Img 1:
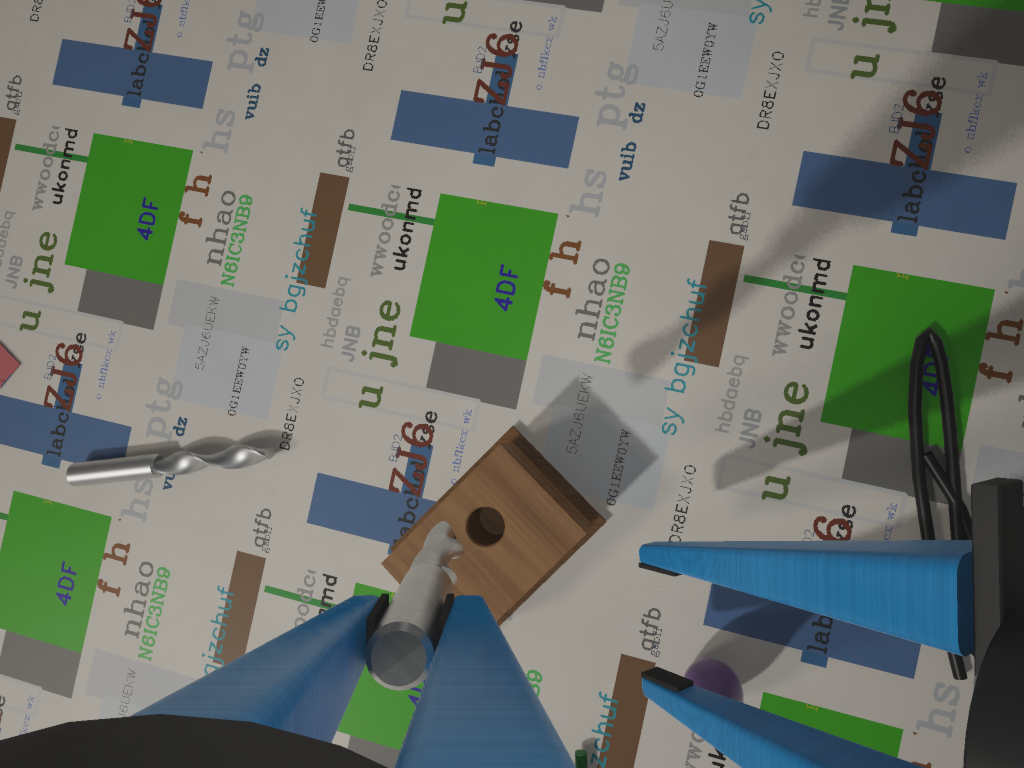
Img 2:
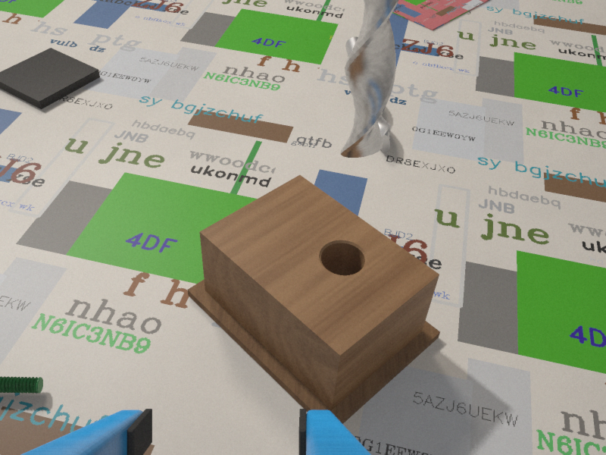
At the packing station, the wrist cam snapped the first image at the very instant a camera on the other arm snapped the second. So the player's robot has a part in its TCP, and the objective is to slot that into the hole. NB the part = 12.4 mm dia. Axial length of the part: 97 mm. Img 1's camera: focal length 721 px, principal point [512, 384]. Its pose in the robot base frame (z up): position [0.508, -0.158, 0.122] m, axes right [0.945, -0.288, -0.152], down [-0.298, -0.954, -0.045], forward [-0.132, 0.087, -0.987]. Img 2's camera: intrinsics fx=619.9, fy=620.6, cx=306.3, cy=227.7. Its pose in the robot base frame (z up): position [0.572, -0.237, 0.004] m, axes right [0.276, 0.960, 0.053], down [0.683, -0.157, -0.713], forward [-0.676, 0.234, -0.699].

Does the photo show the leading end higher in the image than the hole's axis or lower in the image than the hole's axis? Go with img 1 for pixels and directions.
higher
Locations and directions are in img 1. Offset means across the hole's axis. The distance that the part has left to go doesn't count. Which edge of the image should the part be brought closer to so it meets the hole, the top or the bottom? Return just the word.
bottom
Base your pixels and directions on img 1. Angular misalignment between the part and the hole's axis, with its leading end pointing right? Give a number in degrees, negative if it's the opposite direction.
-8.7
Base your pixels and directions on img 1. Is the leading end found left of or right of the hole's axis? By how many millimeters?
left, 5 mm
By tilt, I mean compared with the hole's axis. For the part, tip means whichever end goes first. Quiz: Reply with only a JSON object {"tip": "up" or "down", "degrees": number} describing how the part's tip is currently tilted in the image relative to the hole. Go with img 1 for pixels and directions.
{"tip": "up", "degrees": 2.6}
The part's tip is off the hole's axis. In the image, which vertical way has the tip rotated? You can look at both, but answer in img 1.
Up
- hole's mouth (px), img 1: [485, 526]
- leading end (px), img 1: [447, 539]
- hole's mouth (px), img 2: [343, 257]
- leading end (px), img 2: [361, 149]
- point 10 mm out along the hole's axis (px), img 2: [346, 235]
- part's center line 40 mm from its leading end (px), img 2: [374, 24]
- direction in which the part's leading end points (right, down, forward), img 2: [-0.01, 0.60, 0.80]
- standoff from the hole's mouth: 39 mm
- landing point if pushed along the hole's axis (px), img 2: [347, 246]
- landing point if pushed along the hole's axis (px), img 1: [473, 521]
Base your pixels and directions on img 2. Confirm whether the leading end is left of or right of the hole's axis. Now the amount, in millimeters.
right, 1 mm
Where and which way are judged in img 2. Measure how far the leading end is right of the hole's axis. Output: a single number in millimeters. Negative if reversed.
1
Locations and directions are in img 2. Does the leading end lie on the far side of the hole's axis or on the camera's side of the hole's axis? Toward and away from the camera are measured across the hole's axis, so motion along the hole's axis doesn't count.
far side
